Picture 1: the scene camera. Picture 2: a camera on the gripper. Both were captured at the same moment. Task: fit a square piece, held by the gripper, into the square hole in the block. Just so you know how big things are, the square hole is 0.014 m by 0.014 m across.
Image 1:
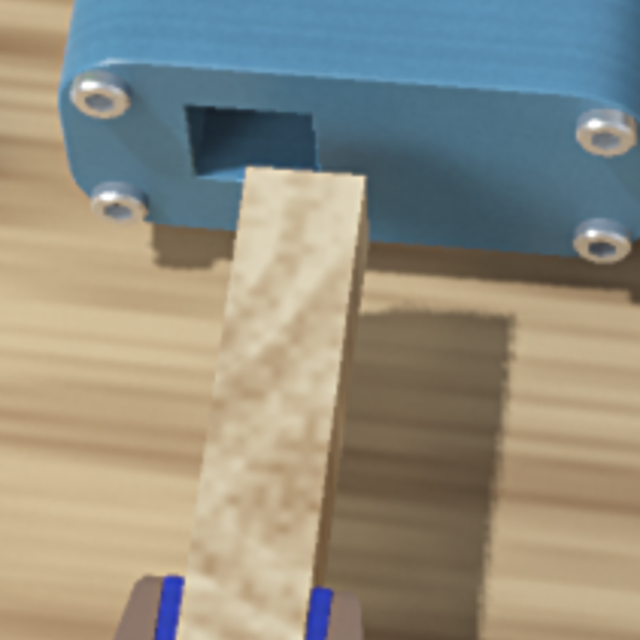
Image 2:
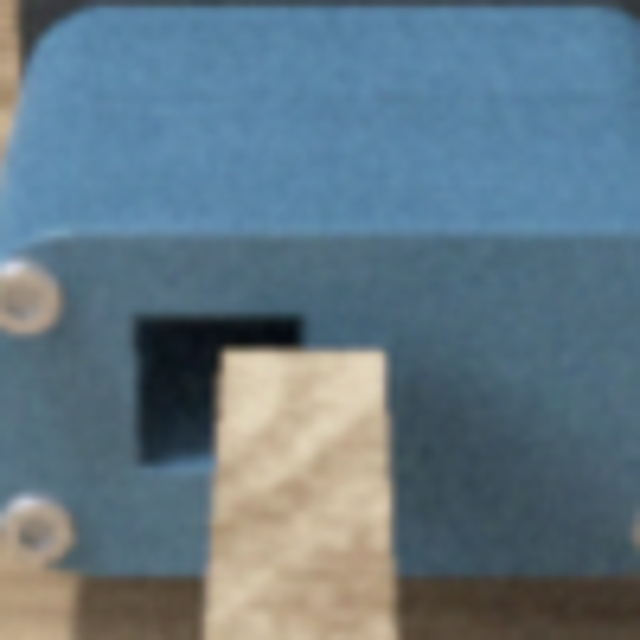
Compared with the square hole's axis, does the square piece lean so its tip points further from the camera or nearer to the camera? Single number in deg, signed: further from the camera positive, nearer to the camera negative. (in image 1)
0
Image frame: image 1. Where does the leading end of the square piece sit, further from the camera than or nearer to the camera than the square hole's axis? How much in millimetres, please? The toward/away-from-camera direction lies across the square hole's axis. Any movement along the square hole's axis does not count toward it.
1.9 mm nearer
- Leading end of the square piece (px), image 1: [308, 204]
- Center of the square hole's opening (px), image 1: [253, 146]
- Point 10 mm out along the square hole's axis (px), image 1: [241, 222]
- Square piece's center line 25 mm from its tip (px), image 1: [281, 401]
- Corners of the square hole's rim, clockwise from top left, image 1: [185, 105], [313, 115], [318, 186], [195, 176]
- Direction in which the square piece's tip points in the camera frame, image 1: [0.11, -0.89, 0.44]
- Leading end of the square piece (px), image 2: [303, 423]
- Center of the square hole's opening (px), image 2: [219, 393]
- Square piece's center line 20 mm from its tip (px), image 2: [302, 541]
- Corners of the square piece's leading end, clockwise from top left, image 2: [223, 352], [382, 352], [381, 493], [226, 493]
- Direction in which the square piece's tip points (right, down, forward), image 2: [0.00, -0.53, 0.85]
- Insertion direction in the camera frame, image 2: [0.00, -0.53, 0.85]
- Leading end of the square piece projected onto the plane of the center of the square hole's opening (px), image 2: [304, 383]
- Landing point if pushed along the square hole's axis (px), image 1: [316, 146]
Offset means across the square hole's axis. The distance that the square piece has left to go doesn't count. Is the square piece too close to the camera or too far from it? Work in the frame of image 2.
Too close
